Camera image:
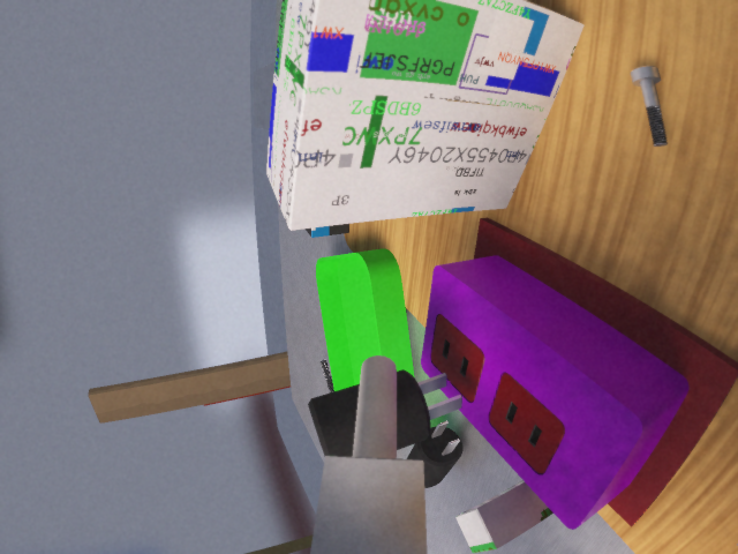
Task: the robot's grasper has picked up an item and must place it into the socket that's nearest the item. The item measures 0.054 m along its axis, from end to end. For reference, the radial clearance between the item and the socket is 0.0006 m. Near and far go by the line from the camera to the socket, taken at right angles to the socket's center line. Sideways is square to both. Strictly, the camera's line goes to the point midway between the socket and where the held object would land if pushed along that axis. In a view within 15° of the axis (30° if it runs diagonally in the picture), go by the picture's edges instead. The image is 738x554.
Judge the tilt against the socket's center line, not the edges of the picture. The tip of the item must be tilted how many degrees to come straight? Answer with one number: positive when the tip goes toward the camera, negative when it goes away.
-12°

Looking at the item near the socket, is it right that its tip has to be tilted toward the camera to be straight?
No

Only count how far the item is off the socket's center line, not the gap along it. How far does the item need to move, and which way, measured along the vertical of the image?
11.8 mm toward the top

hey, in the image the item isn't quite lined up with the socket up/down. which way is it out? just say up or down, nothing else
down

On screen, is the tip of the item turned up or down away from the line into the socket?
up

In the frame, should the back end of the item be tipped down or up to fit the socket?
up

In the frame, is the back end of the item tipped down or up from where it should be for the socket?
down

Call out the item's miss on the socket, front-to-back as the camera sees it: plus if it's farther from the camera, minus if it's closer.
-3.6 mm

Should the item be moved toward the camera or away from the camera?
away from the camera
